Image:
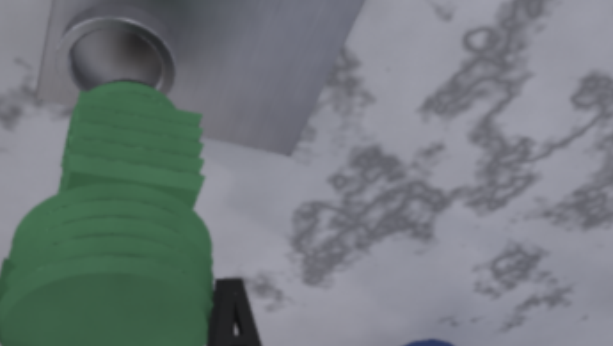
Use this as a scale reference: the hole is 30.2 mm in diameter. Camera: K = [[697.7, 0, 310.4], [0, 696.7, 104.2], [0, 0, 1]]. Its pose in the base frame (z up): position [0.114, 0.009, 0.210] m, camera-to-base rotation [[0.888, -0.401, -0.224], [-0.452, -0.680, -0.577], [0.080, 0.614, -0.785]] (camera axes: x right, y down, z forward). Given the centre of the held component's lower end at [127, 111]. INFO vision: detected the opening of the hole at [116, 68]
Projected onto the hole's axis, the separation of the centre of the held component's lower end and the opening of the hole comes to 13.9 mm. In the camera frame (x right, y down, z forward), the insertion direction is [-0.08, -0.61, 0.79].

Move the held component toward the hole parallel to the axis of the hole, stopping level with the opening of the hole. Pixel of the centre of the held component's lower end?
[132, 86]
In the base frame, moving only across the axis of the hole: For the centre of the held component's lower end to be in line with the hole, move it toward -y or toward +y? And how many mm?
8.9 mm +y
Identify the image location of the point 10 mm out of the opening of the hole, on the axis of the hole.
[112, 86]
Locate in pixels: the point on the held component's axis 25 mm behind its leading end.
[123, 162]
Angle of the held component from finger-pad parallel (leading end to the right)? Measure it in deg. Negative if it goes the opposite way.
-7
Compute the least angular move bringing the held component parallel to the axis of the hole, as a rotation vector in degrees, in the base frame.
[-2, -3, 0]
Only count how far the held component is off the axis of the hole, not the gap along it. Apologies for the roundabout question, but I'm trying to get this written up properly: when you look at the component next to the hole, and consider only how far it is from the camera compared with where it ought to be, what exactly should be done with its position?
Move it closer to the camera
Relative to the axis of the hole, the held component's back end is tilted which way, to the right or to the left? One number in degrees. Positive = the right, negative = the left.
4
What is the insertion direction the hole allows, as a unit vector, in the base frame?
[0.00, 0.00, -1.00]
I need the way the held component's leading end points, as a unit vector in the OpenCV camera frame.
[-0.15, -0.61, 0.78]
